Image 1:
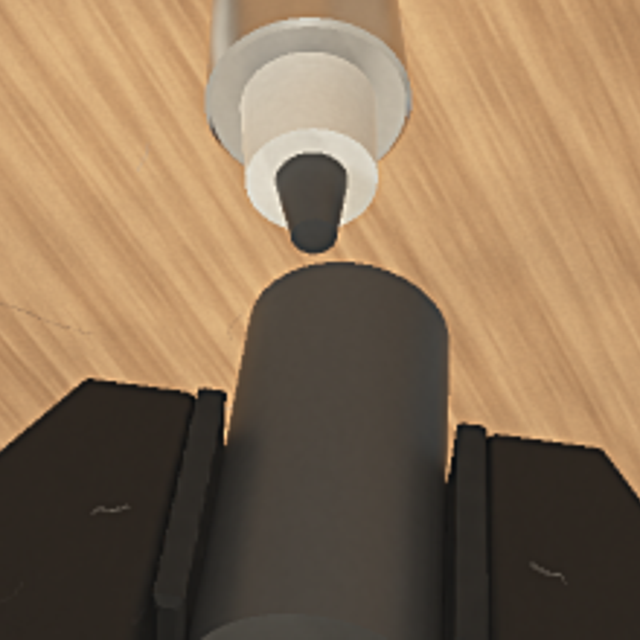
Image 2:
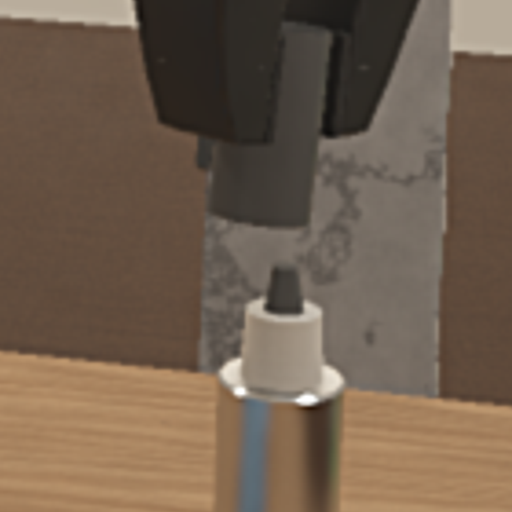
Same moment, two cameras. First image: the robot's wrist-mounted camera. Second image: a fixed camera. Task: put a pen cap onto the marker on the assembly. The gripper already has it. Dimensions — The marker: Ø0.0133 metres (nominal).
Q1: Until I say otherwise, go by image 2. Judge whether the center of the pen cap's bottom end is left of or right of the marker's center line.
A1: Left
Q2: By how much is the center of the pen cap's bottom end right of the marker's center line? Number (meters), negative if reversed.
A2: -0.0047
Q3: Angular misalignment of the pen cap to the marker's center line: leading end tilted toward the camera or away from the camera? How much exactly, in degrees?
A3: Toward, 6 degrees
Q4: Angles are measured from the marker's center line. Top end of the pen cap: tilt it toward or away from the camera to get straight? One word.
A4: toward
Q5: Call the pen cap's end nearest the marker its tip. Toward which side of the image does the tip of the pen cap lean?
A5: Left
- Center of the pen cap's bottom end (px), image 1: (348, 335)
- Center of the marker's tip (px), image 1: (313, 236)
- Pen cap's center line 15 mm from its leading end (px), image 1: (332, 488)
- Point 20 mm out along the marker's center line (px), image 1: (321, 425)
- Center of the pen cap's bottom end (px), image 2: (257, 217)
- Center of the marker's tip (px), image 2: (285, 265)
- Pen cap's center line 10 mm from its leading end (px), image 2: (264, 154)
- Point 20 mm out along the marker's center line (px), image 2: (290, 142)
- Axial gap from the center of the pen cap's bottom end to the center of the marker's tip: 0.0076 m
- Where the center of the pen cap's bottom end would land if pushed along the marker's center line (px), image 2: (256, 263)
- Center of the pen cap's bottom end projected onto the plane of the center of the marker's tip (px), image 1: (344, 269)
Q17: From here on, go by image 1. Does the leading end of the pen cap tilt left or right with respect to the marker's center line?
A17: Right
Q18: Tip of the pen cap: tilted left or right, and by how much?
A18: Right by 7°
